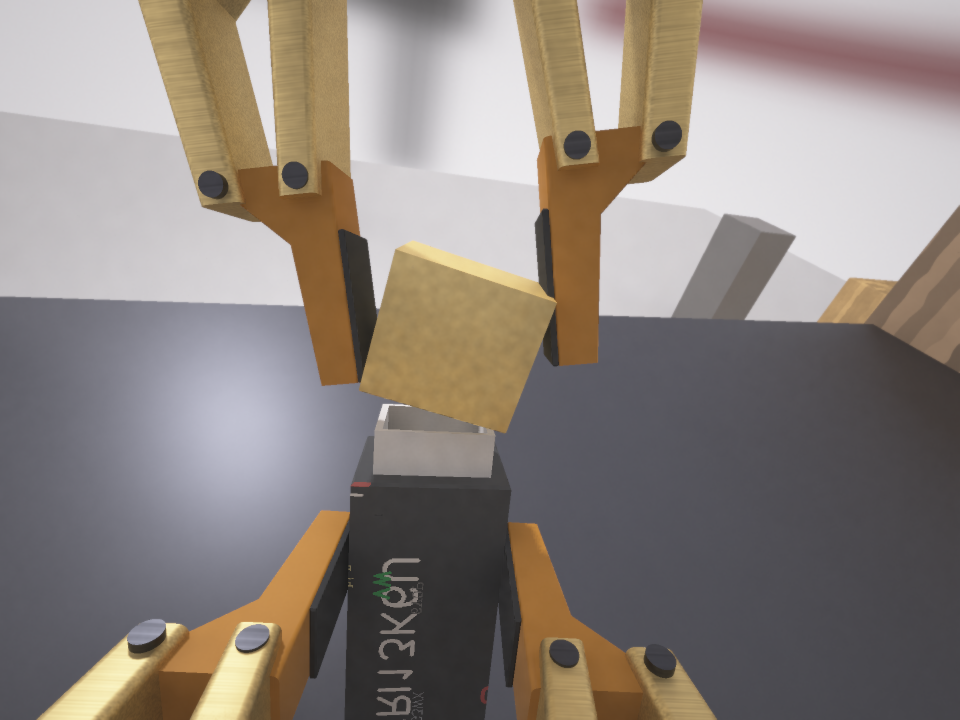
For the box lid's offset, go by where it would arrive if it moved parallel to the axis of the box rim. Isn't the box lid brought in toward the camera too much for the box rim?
Yes

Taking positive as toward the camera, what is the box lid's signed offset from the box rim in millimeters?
+5 mm

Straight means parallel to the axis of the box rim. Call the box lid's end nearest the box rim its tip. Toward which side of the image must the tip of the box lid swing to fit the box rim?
Right

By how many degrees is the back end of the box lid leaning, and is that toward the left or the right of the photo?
13°, toward the right.

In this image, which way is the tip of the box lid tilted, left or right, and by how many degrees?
Left, 13 degrees

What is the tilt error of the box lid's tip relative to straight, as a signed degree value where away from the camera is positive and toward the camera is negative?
+7°

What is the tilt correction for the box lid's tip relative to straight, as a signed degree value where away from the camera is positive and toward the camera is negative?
-7°

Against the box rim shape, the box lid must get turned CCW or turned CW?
CCW

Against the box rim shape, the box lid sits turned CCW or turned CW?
CW
